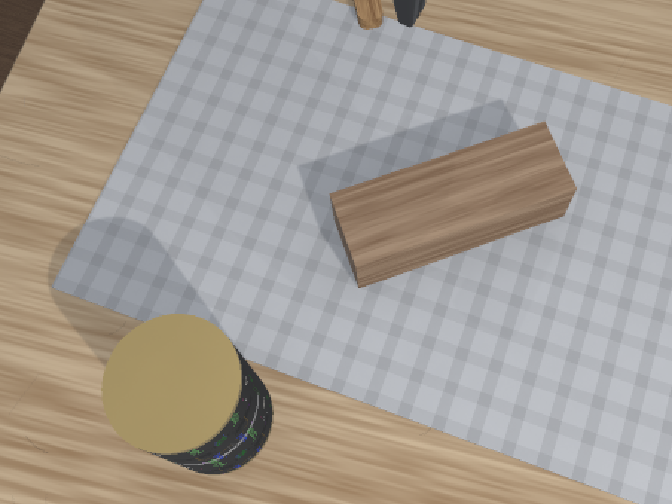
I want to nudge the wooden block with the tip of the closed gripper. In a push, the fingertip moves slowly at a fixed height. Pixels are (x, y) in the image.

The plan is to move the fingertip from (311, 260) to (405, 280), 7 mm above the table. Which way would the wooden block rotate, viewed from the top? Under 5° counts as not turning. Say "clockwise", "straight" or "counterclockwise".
counterclockwise
